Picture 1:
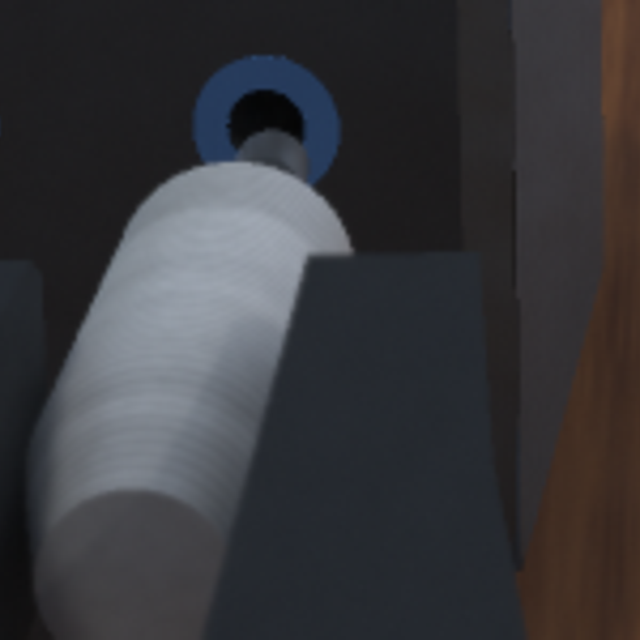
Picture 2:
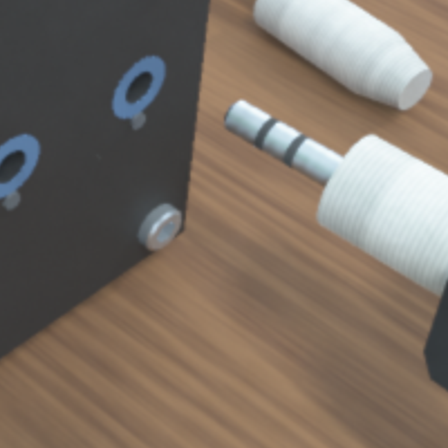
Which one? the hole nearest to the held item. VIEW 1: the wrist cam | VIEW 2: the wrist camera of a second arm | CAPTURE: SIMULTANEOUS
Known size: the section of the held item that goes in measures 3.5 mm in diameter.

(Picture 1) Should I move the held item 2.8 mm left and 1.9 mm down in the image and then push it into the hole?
Not yet. Swing the held item's back end 6° left, pivoting on its tip. Then make that move, and push it straight in.

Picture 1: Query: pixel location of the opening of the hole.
(266, 127)

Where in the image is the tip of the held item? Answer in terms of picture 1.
(274, 162)

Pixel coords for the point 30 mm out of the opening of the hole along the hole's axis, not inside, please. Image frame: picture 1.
(98, 369)

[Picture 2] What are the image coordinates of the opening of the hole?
(138, 87)

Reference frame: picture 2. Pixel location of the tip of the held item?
(231, 113)

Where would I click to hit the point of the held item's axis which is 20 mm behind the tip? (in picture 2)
(401, 211)

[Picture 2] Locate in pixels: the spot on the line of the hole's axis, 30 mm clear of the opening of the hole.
(361, 248)

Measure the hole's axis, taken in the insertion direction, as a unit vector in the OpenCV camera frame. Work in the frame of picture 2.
[-0.62, -0.52, 0.58]

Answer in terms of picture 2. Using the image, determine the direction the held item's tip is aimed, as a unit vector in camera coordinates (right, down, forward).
[-0.71, -0.47, 0.53]

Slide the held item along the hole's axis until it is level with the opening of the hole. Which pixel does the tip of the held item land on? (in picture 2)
(159, 62)

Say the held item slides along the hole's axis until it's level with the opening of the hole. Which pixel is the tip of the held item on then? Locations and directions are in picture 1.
(319, 93)

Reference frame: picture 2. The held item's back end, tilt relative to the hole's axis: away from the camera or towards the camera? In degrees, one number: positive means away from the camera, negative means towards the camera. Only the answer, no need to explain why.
+4
